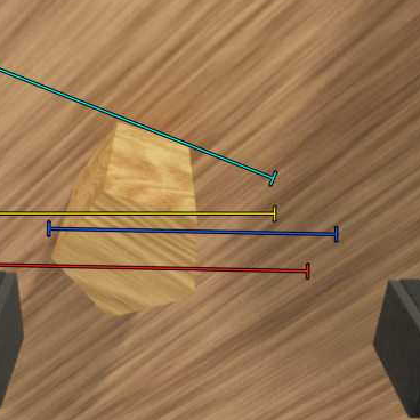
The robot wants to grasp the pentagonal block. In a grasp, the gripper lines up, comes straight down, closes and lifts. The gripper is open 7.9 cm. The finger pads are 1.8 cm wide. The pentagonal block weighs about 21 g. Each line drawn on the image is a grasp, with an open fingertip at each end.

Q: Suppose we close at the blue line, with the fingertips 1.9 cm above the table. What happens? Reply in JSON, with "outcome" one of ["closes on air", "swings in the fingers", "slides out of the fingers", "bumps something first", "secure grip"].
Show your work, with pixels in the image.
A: Open fingertips: [48, 228] and [336, 234]
Way in: clear.
The fingers overlap it by 2.4 cm from their tips.
Width at the pads: 3.2 cm
Once gripped, the pads press on it head-on.
Weight: about 21 g
Center of mass: [135, 211], 0.8 cm horizontally from the middle of where it's gripped
The pads can hold that.
Answer: {"outcome": "secure grip"}
